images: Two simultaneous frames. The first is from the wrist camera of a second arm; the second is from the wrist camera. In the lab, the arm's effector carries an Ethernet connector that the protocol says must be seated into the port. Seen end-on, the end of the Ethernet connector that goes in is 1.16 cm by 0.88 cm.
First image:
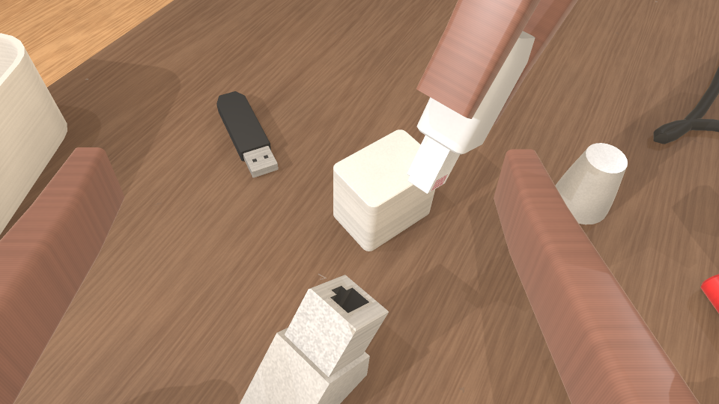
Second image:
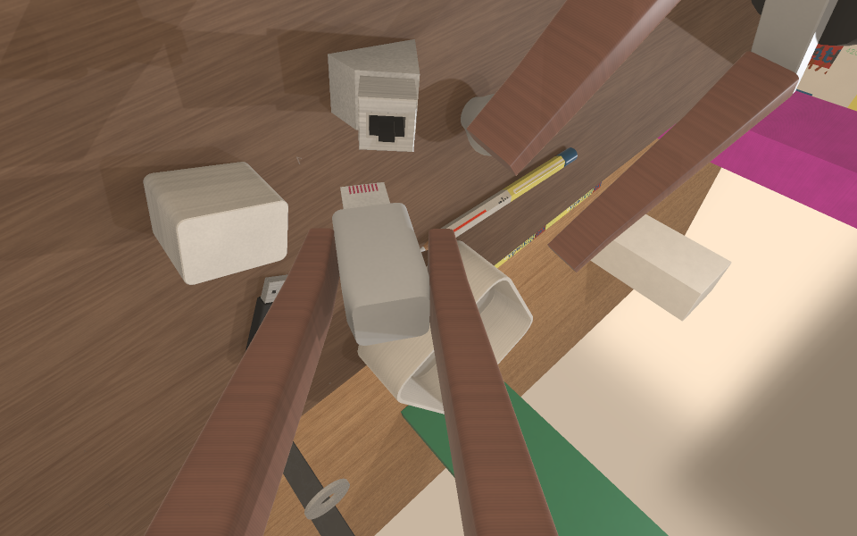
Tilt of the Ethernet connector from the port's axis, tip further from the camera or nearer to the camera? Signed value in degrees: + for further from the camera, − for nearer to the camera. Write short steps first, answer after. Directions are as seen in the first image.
If it were straight, the Ethernet connector would be seen about 74° from end-on
It's seen about 66° from end-on
Its tail end leans 74 - 66 = 8° nearer to the camera, so its tip points further from the camera
=> +8
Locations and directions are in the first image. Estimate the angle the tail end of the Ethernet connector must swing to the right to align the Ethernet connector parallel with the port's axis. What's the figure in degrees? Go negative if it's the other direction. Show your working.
Tip at (426, 182)
20 mm back along its center line: (458, 120)
If it were straight, that would be at (462, 119)
The difference has a component of 3.7 px to the left
At about 3.82 px/mm, that's 3.7 / 3.82 = 1.0 mm
Its tail end leans asin(1.0 / 20) = 3° that way, so its tip points to the right
=> +3
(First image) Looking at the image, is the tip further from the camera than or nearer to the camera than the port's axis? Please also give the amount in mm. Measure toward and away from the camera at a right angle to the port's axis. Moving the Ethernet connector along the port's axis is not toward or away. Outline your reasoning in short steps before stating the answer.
The first image: tip at (426, 182), port at (350, 299)
The second image: tip at (363, 194), port at (387, 126)
Let g be the gap along the axis, d the offset away from the first image's camera, and s the offset to the right in the first image
s ≈ 2.2 mm
In the first image it looks 38.5 mm out along the axis: 0.86 g + 0.51 d = 38.5
In the second image it looks -6.7 mm across the axis (right is positive): -0.96 d - 0.29 s = -6.7
Solving: g = 41.0 mm, d = 6.3 mm
=> Further, 6.3 mm
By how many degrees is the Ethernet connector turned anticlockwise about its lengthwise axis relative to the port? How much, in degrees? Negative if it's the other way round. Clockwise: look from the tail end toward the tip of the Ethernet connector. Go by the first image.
+4
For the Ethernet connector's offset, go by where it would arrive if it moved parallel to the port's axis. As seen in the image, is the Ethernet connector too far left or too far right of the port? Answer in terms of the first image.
Too far right
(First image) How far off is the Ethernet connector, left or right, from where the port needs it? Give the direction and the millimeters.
2.2 mm right
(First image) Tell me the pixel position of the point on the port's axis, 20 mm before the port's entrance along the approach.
(380, 246)
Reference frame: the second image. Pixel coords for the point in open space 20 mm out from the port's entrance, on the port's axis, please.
(387, 156)
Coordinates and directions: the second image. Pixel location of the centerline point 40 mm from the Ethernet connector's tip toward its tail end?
(387, 302)
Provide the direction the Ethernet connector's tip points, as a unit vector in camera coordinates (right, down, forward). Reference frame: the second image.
[-0.23, -0.69, 0.69]
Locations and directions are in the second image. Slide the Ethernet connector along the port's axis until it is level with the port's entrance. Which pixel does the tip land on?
(367, 125)
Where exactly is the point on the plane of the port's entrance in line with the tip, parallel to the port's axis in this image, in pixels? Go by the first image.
(362, 294)
